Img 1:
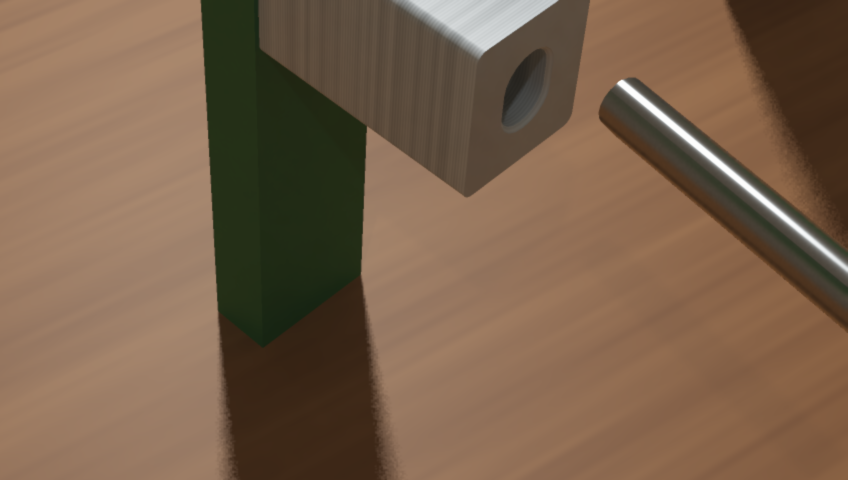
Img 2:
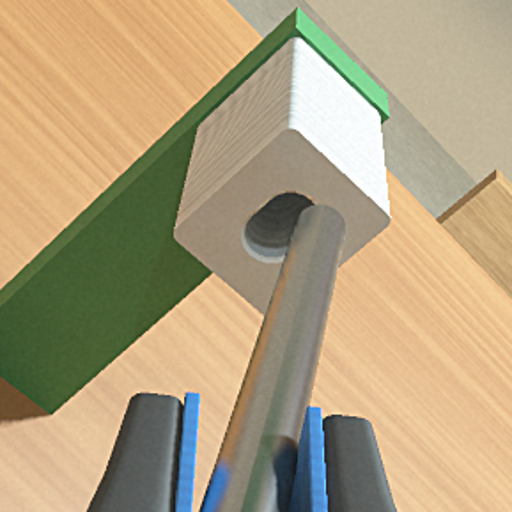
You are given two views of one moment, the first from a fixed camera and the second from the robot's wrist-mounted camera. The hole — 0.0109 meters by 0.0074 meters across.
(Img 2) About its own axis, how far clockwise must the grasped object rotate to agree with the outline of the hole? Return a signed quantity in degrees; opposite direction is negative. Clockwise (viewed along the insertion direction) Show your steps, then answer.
Across its tip, its midline runs from [293, 237] to [342, 247]
Matched to the hole, that would run from [300, 224] to [335, 259]
So it's rolled about 36° counterclockwise
Final answer: 36

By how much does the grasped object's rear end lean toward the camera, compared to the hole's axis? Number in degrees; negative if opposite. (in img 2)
10

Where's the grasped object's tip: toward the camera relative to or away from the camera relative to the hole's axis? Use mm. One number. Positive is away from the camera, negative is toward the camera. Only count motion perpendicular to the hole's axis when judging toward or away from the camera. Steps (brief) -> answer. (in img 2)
Img 2: tip at [317, 242], hole at [281, 227]
Img 1: tip at [626, 107], hole at [527, 90]
Let g be the gap along the axis, d the offset away from img 2's camera, and s the offset to the right in img 2
s ≈ 4.7 mm
In img 2 it looks 1.5 mm out along the axis: 0.47 g + 0.88 d - 0.03 s = 1.5
In img 1 it looks 9.9 mm out along the axis: 0.9 g + 0.43 d - 0.02 s = 9.9
Solving: g = 13.7 mm, d = -5.5 mm
Final answer: -5.5

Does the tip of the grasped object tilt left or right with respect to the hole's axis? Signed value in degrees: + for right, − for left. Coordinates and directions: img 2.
5
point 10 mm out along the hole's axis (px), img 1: [594, 135]
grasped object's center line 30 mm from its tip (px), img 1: [825, 273]
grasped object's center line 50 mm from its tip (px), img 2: [264, 441]
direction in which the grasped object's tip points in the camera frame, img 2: [0.11, -0.27, 0.96]
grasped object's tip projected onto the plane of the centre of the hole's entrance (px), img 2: [318, 191]
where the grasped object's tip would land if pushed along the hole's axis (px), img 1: [531, 45]
